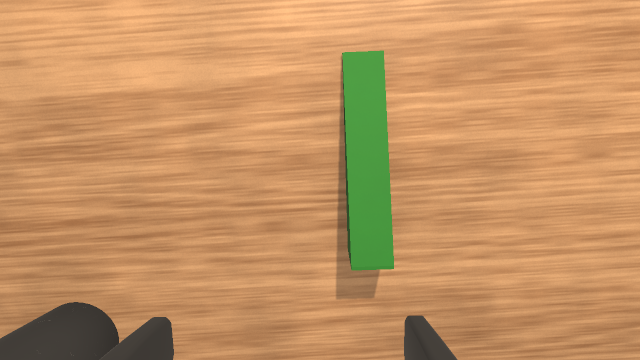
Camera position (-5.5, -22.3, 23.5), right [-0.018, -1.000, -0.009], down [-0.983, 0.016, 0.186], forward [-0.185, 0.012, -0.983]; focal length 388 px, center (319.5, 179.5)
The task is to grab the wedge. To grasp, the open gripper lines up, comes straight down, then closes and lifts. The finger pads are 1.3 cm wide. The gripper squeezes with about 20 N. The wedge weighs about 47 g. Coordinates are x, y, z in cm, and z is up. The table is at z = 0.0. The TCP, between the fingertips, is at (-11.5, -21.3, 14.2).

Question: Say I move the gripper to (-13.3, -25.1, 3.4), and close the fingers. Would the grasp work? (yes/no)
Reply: no

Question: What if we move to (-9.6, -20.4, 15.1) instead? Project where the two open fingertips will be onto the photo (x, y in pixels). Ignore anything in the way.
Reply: (112, 289) and (374, 287)

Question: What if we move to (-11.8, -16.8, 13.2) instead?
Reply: (33, 330) and (240, 329)

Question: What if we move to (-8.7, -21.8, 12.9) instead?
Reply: (200, 223) and (415, 221)

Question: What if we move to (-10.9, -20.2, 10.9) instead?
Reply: (177, 266) and (353, 264)
